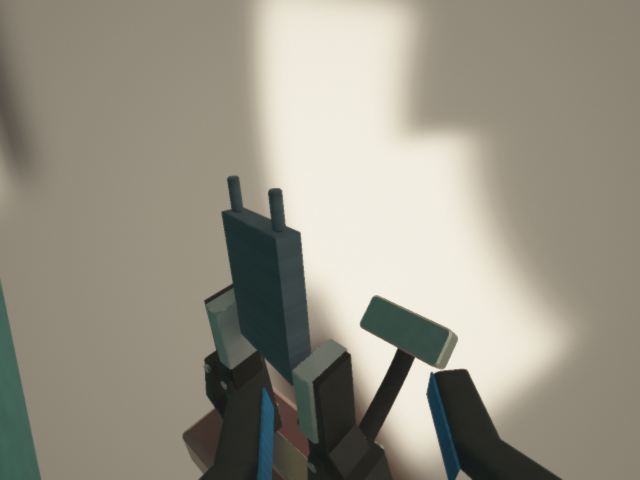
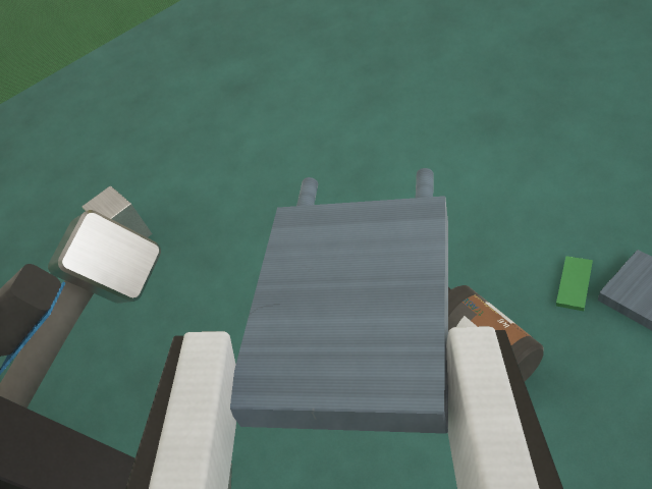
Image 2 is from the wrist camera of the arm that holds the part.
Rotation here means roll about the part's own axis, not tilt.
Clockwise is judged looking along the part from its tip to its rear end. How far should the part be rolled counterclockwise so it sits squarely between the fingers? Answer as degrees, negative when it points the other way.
+11
